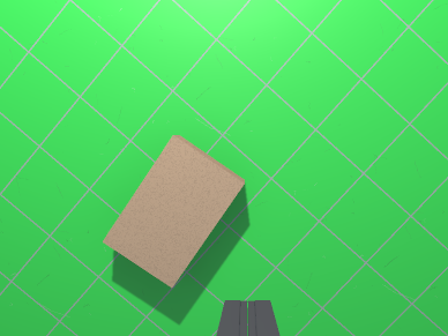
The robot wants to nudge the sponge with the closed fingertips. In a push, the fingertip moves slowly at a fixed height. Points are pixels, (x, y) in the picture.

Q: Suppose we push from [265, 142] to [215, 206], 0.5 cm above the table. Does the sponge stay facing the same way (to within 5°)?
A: No
